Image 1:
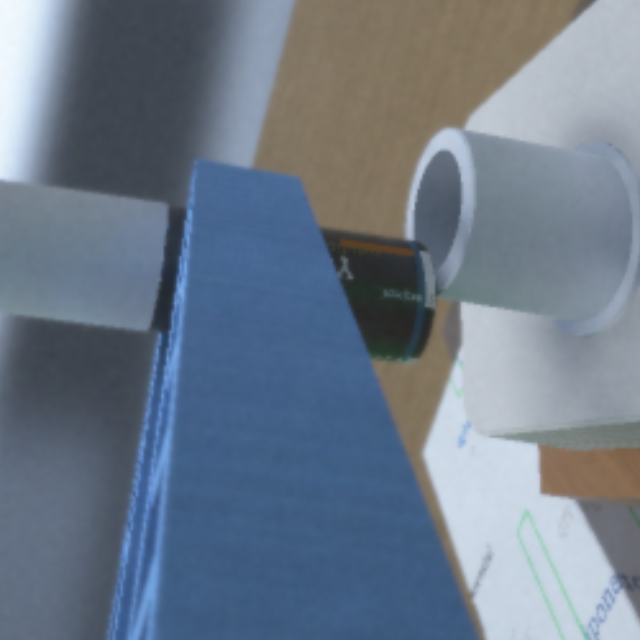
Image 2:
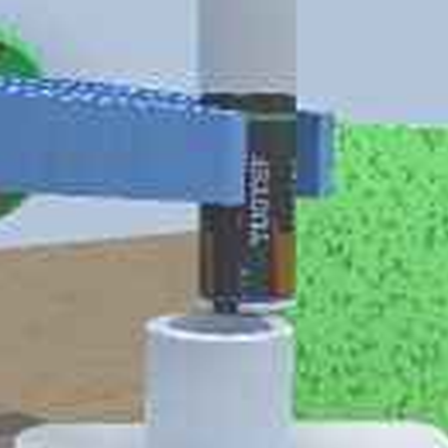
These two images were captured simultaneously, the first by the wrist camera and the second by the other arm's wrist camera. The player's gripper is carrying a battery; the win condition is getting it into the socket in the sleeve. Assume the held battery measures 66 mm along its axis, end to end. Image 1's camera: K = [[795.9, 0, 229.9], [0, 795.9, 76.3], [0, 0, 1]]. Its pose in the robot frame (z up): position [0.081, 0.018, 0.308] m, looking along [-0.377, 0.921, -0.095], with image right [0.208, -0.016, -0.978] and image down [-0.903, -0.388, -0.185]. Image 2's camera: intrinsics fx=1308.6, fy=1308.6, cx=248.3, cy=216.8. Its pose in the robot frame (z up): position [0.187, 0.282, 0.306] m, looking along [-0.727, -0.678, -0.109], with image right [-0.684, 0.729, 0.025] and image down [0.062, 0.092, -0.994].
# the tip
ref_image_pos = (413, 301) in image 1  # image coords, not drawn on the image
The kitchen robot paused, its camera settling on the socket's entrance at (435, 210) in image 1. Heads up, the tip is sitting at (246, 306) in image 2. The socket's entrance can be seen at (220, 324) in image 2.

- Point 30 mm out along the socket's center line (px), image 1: (245, 176)

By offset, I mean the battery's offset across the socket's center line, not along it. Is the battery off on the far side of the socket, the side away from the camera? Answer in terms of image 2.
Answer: Yes

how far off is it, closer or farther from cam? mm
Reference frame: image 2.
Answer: farther, 13.5 mm
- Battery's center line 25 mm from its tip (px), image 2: (246, 173)
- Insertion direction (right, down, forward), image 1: [0.98, 0.19, 0.10]
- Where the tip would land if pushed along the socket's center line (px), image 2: (246, 311)
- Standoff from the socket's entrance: 1.0 mm

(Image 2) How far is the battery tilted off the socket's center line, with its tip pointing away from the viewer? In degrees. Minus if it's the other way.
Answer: -2

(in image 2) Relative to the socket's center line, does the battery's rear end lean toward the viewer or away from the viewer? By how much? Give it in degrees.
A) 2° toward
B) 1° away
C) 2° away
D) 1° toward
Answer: C
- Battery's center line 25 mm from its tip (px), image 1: (254, 279)
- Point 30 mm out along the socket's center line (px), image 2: (224, 155)
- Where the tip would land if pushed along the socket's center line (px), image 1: (419, 302)

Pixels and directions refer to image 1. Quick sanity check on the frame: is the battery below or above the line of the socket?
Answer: Below
